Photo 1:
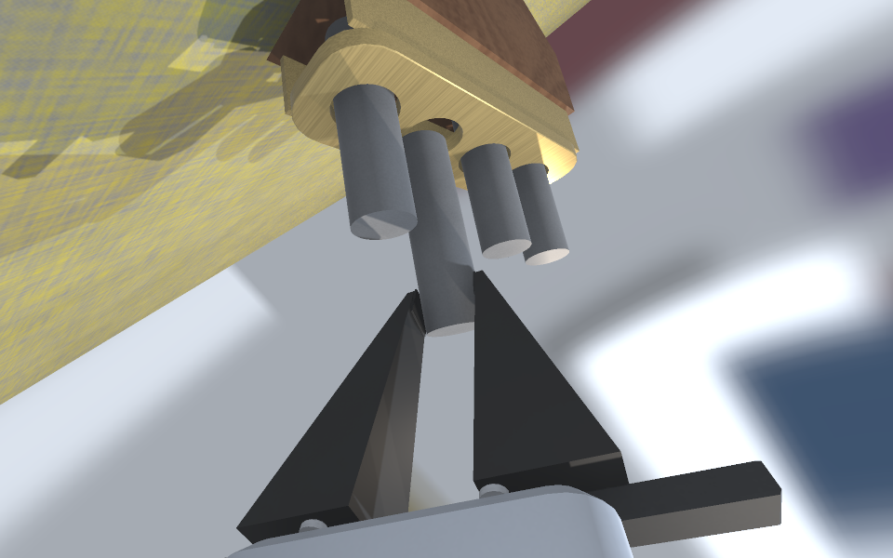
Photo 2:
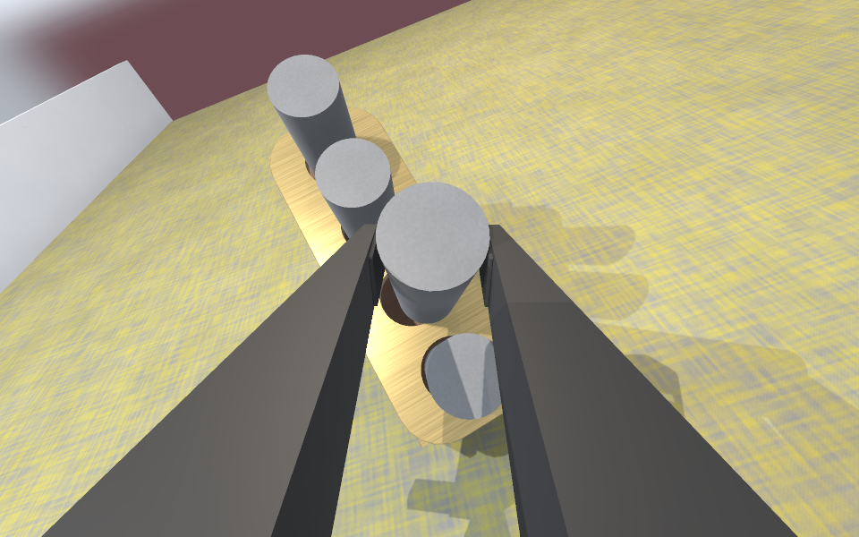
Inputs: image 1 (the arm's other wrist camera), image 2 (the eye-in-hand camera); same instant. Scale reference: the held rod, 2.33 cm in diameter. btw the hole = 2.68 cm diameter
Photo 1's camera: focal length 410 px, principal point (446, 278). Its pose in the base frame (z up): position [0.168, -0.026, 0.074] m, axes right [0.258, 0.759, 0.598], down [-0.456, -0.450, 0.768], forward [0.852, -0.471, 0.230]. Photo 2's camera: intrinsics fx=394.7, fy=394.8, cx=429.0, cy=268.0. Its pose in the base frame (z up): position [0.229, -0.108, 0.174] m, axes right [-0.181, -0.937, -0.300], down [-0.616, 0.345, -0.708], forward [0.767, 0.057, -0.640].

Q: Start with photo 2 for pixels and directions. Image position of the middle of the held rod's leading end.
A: (427, 295)
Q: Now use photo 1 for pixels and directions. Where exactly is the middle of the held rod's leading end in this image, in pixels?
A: (420, 147)
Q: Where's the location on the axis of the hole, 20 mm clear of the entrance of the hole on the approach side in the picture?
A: (441, 178)
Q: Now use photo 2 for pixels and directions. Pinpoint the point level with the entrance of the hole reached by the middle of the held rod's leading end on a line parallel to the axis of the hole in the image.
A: (426, 295)
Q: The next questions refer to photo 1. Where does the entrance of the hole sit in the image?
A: (433, 138)
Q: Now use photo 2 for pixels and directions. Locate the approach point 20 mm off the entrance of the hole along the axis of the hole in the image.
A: (410, 285)
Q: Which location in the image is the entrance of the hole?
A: (411, 293)
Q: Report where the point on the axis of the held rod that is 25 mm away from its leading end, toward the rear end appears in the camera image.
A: (428, 284)
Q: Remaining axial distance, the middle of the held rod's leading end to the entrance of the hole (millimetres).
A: 3 mm
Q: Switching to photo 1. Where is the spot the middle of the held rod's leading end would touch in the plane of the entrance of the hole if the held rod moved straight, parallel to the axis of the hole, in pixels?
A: (419, 142)
